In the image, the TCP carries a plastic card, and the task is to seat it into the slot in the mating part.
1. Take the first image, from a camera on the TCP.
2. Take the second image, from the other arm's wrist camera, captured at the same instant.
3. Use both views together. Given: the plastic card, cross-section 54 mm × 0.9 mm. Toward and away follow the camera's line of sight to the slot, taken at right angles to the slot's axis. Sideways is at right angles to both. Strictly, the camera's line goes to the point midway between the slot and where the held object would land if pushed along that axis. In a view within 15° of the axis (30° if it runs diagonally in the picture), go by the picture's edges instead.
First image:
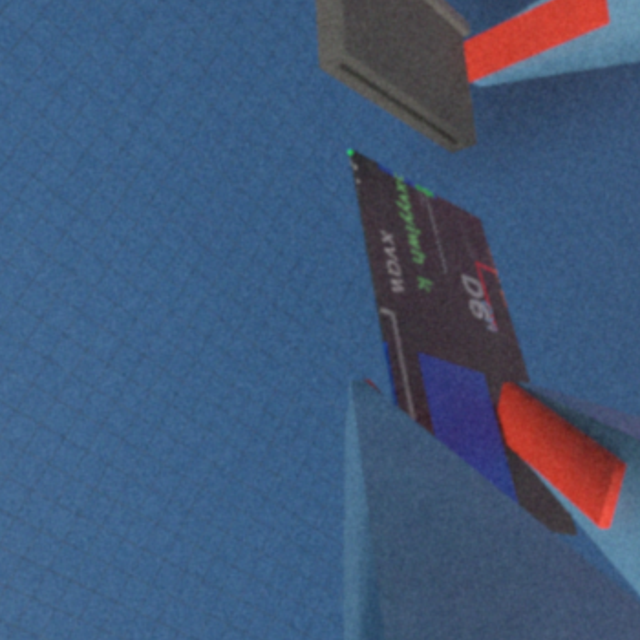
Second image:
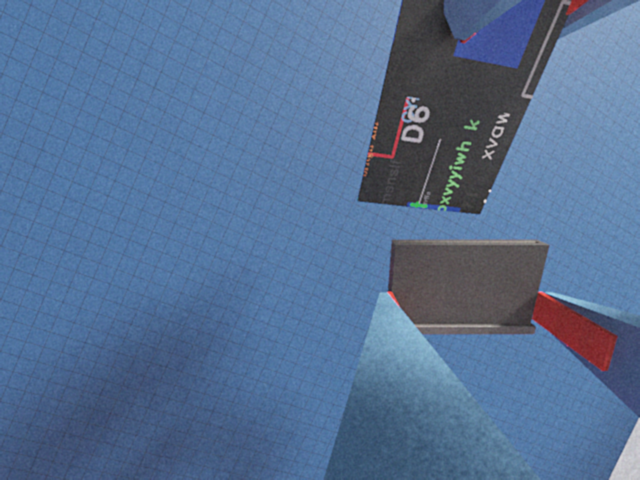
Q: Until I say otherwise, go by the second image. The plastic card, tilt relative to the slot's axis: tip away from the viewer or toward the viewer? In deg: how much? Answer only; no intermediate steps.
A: 7 degrees away

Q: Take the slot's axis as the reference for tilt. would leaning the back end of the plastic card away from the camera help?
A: yes

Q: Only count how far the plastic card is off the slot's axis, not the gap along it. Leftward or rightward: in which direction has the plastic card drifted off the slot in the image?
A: Leftward

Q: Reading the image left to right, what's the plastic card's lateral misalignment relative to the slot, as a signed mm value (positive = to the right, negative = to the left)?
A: -20 mm

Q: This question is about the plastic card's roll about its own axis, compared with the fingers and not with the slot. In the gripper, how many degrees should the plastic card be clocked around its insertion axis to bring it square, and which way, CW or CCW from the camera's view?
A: 31° CCW

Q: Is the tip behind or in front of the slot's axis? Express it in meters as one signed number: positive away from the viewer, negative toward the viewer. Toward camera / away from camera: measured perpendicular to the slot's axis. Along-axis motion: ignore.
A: 0.000

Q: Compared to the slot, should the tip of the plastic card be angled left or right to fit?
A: Right.

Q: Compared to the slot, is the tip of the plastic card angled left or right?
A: Left.

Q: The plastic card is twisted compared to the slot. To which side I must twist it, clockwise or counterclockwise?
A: Clockwise

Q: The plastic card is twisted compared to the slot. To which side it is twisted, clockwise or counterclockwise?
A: Counterclockwise
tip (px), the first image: (419,186)
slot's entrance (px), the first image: (406,110)
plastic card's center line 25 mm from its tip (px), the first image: (438,264)
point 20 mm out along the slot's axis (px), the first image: (413,183)
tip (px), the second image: (420,208)
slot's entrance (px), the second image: (468,242)
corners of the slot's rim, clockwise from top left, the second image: (401,241), (533,241), (536,242), (402,242)
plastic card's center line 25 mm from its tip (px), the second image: (441,146)
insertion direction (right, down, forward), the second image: [0.00, 0.95, 0.30]
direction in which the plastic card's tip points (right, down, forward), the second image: [-0.15, 0.87, 0.47]
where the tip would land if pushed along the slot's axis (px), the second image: (417,236)
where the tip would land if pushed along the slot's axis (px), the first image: (415,145)

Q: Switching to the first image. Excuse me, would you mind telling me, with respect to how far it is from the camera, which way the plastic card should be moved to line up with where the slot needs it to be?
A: Nearer the camera
